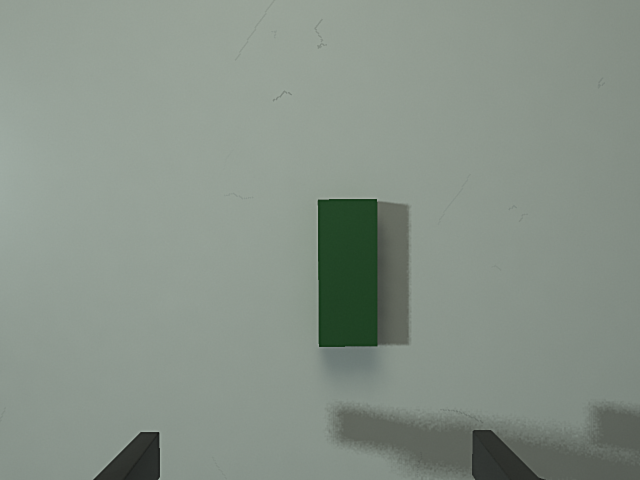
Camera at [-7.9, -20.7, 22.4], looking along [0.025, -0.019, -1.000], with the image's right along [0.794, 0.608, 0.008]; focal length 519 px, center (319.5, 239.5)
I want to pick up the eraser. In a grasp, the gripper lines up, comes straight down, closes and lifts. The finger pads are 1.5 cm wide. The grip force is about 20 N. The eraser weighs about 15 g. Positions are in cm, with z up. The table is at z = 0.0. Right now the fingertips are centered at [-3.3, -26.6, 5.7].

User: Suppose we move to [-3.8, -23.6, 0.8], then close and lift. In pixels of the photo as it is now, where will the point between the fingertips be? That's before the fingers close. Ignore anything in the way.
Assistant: [351, 339]

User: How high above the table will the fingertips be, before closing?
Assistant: 0.8 cm

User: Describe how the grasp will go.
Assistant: It's held firmly, and lifts cleanly.

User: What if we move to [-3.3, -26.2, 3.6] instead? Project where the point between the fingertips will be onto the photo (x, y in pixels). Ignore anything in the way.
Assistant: [322, 420]

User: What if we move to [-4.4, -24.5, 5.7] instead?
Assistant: [329, 384]

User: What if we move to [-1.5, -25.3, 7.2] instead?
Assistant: [393, 479]

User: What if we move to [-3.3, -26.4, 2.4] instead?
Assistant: [320, 411]
